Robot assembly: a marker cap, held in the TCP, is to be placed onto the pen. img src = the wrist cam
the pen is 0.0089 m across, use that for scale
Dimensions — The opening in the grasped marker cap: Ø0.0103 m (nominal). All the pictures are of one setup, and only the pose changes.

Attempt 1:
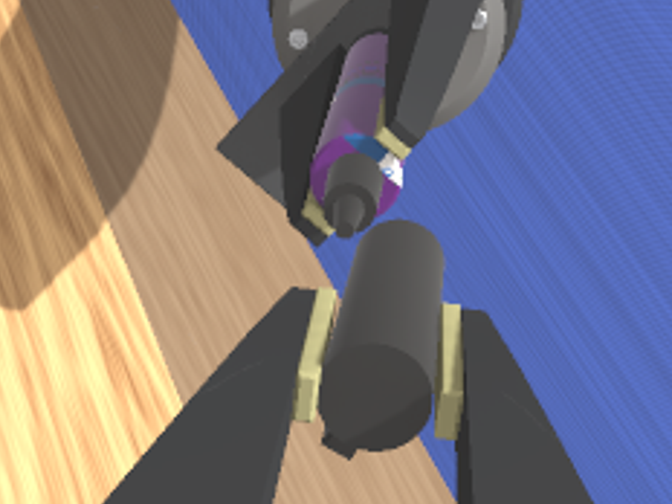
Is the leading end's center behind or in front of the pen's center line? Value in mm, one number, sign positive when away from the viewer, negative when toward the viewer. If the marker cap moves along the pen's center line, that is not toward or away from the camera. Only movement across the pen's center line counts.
+2.5

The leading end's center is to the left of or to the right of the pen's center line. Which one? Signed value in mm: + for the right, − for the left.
+8.2
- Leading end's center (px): [399, 261]
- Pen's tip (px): [344, 230]

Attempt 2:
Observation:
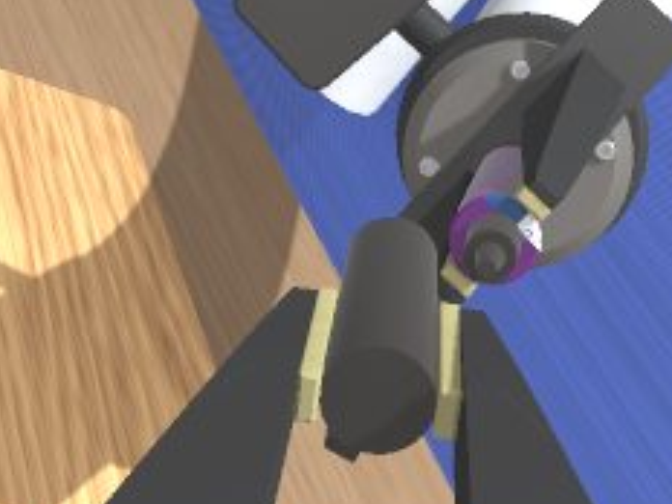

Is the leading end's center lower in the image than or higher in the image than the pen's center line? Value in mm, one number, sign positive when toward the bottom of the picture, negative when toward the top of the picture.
-1.8

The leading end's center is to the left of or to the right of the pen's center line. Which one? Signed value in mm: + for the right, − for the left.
-13.1
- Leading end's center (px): [392, 258]
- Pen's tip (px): [486, 268]

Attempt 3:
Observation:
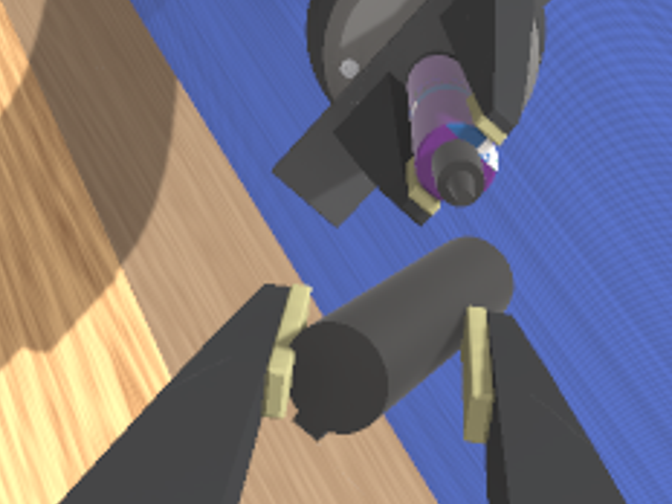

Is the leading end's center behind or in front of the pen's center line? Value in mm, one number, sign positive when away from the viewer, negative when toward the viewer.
+4.3

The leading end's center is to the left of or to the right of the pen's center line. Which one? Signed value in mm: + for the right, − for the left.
-1.6
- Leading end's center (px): [471, 280]
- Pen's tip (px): [464, 198]

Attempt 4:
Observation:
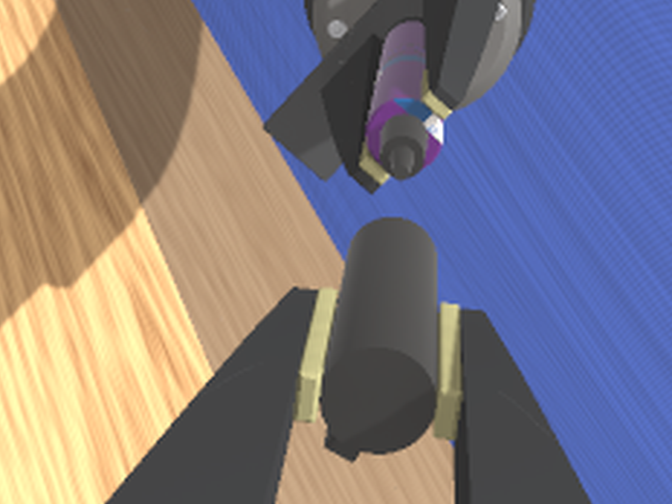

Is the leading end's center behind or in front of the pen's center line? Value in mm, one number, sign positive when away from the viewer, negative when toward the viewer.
0.0

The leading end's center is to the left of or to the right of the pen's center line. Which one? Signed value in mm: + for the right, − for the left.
0.0
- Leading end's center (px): [392, 258]
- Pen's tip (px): [400, 173]

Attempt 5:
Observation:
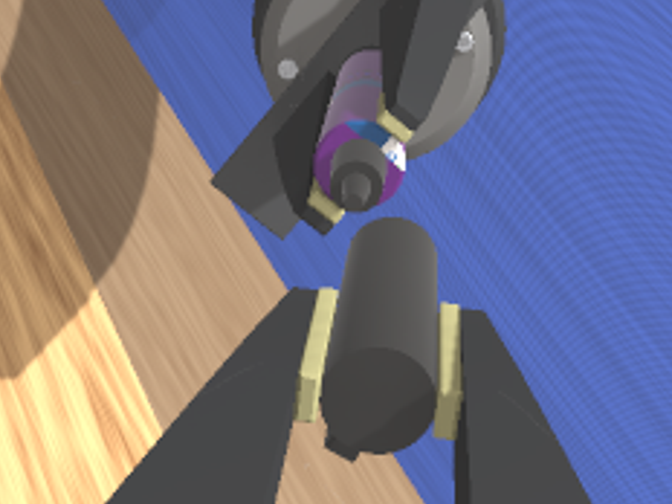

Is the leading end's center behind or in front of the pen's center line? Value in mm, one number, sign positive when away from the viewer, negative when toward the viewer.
+6.3

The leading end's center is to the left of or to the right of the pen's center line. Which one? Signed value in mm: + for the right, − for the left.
+6.0
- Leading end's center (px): [392, 258]
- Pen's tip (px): [354, 203]

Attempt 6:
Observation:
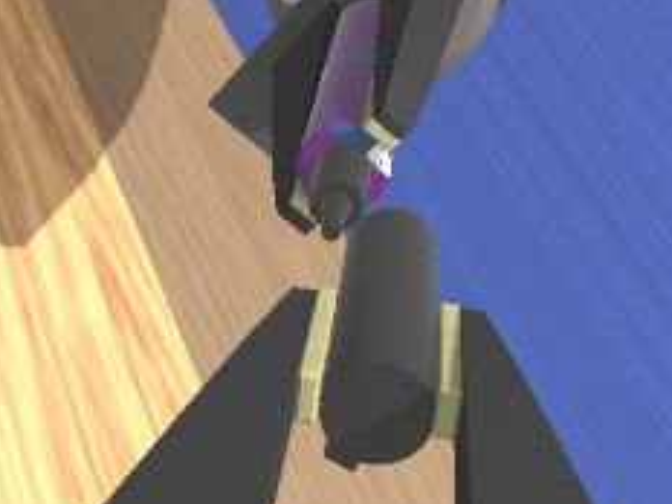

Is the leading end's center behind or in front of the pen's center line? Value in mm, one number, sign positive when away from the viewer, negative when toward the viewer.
+1.1

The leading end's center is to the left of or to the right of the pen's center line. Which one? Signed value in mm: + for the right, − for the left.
+8.7
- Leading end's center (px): [391, 249]
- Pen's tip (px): [330, 232]

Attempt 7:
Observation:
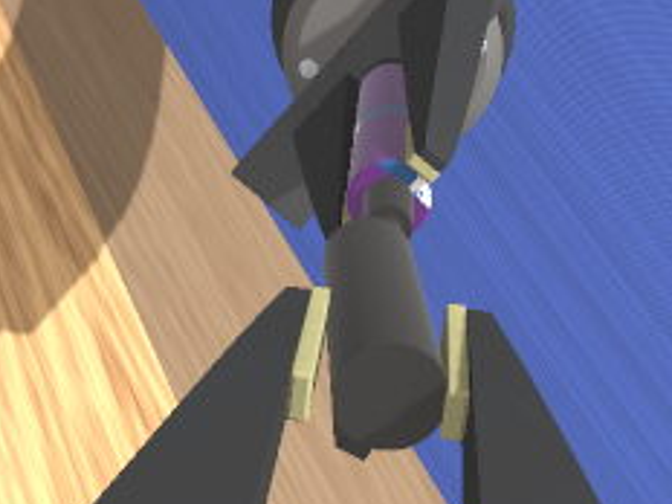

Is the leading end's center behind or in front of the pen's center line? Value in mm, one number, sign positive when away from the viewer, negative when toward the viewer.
-5.6

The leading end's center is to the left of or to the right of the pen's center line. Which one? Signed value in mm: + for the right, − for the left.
-2.9
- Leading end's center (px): [367, 259]
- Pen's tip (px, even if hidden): [387, 248]

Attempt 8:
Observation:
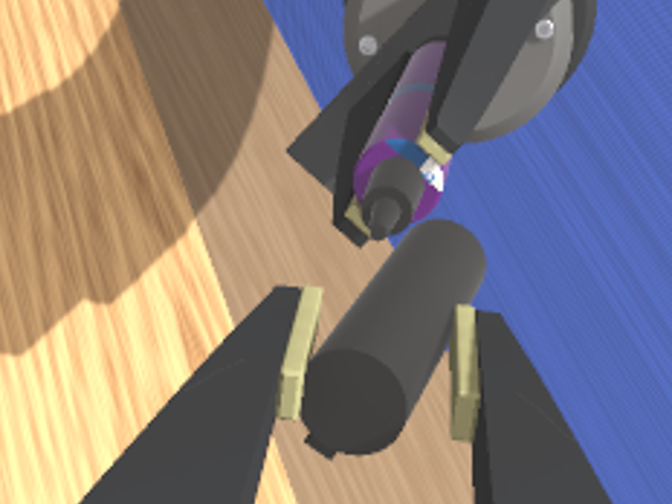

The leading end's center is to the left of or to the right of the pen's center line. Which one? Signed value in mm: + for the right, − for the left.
+9.9
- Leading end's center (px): [442, 261]
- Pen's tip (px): [377, 232]
